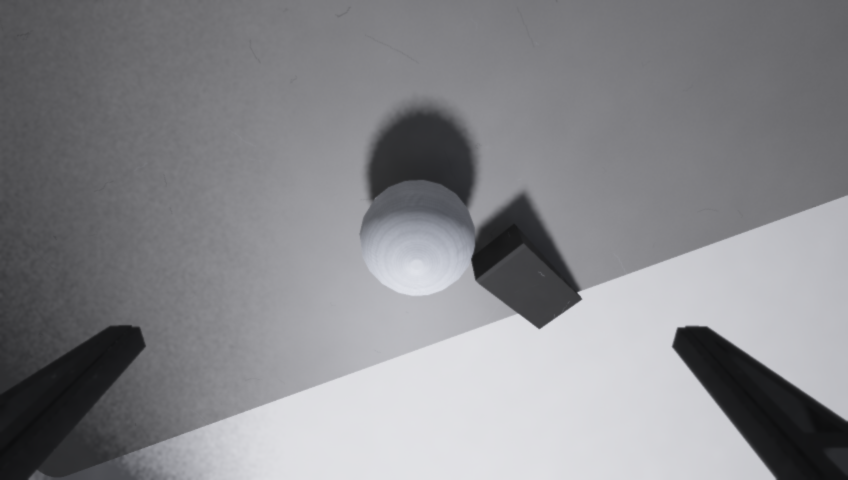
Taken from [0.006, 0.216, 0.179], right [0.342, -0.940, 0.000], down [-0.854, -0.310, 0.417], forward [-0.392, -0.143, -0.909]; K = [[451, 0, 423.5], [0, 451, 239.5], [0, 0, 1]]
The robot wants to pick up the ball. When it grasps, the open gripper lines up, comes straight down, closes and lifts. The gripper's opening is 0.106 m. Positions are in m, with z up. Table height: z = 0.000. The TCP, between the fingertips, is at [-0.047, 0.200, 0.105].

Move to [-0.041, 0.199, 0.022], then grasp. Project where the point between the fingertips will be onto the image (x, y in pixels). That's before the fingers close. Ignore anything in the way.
[423, 184]

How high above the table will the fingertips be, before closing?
0.022 m

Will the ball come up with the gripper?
No.

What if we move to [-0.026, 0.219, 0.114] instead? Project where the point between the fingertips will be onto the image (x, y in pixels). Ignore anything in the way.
[336, 232]

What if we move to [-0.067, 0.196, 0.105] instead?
[396, 410]

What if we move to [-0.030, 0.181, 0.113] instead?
[541, 321]

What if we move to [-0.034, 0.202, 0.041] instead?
[424, 178]

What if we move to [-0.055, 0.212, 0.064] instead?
[364, 259]

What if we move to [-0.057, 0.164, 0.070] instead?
[520, 324]

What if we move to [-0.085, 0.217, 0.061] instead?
[323, 330]
